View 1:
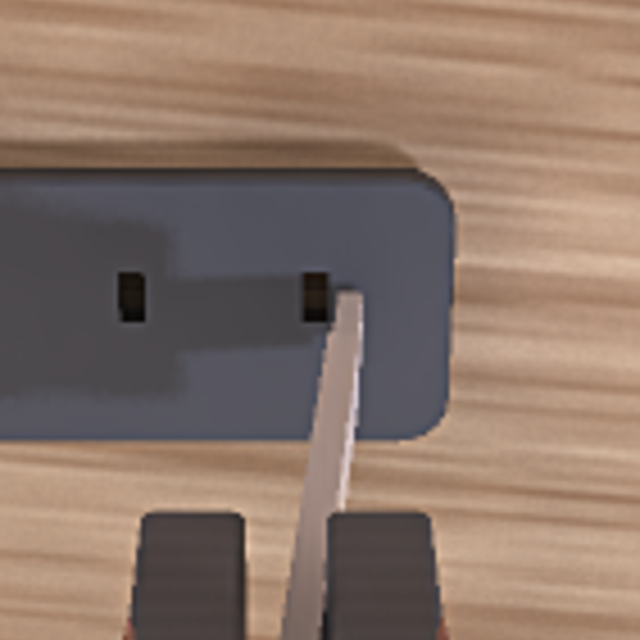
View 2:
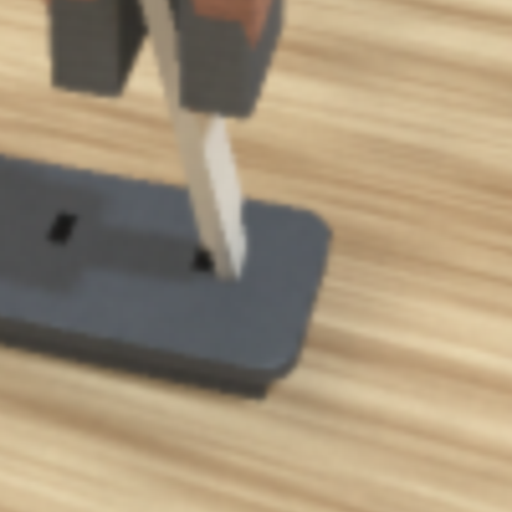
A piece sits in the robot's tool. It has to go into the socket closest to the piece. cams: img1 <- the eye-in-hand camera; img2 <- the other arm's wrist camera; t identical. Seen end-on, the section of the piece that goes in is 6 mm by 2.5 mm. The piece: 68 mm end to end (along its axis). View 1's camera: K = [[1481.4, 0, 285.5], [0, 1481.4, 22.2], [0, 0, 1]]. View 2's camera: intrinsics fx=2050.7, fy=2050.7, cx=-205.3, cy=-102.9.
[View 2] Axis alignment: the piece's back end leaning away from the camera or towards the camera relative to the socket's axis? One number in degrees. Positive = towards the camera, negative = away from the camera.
9
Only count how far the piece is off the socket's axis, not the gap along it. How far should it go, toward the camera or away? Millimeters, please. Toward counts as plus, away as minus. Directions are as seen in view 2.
-2 mm
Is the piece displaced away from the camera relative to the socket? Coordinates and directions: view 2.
No
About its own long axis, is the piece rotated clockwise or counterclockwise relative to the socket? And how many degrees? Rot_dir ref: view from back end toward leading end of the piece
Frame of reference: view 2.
0°
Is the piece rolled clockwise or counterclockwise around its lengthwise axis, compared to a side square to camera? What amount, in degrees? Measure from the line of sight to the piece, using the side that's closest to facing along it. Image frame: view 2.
Can't tell exactly from this view: probably between 46° clockwise and 5° clockwise. A closer look or another angle would help.
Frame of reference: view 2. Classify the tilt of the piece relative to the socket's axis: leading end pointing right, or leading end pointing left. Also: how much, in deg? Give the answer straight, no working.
right, 10°
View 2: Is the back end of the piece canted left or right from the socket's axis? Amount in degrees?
left, 10°
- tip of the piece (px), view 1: (351, 313)
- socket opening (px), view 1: (315, 297)
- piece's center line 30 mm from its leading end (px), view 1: (317, 546)
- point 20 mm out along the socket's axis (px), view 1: (319, 410)
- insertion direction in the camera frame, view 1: [0.00, -0.36, 0.93]
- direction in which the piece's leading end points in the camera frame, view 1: [0.14, -0.52, 0.84]
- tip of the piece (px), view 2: (232, 262)
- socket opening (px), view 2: (206, 255)
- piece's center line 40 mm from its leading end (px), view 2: (178, 39)
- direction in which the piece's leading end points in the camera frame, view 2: [0.28, 0.76, 0.58]
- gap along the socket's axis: 1 mm
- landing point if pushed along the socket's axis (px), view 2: (232, 267)
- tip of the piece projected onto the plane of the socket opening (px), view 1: (350, 309)
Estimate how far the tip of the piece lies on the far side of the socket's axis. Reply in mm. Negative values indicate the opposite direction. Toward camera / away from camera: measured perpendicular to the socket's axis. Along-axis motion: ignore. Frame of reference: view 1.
2
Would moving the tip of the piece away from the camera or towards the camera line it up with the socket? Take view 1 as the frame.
towards
